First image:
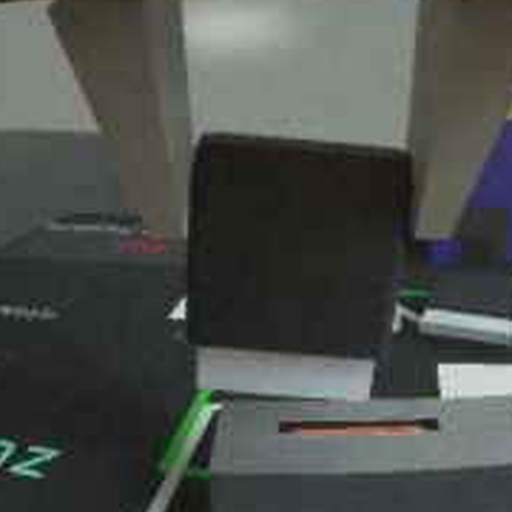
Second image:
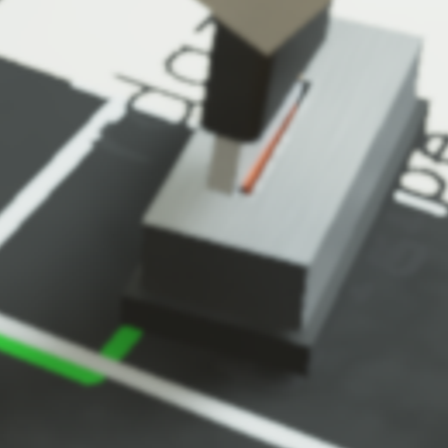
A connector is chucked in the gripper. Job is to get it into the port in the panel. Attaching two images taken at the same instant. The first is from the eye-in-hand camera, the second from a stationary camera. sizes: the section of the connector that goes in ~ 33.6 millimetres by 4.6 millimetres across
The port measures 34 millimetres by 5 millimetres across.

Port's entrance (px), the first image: [359, 427]
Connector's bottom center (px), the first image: [282, 390]
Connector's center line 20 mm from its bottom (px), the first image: [291, 298]
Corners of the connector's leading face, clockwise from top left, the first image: [199, 376], [366, 390], [368, 402], [196, 388]
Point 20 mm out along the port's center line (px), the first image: [362, 340]
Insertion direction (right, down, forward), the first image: [0.00, 0.97, 0.26]
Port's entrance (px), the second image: [268, 134]
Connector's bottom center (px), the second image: [253, 140]
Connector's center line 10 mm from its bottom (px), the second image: [262, 87]
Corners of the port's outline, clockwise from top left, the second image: [285, 74], [314, 81], [250, 197], [220, 189]
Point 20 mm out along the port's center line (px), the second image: [277, 33]
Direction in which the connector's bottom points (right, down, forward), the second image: [-0.08, 0.82, 0.57]
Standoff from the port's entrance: 10.1 mm
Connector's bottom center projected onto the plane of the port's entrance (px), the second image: [249, 191]
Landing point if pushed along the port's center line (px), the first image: [283, 432]
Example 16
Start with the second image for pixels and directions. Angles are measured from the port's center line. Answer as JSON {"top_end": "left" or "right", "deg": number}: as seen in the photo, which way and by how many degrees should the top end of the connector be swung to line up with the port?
{"top_end": "left", "deg": 4}
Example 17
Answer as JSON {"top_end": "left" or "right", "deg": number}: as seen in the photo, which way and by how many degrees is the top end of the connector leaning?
{"top_end": "right", "deg": 4}
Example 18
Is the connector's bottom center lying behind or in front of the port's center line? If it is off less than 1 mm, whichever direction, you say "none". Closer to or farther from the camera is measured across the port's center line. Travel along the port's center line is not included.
In front
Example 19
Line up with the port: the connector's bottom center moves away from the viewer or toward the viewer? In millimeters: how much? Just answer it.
15.6 mm away
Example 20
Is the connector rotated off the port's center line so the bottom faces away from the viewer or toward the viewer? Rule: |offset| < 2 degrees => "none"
Toward
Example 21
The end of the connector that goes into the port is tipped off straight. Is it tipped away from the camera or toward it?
toward
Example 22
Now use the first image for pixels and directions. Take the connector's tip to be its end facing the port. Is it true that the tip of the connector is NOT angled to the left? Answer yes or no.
no
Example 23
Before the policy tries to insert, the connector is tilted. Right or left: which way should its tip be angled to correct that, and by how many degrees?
Right, 5 degrees
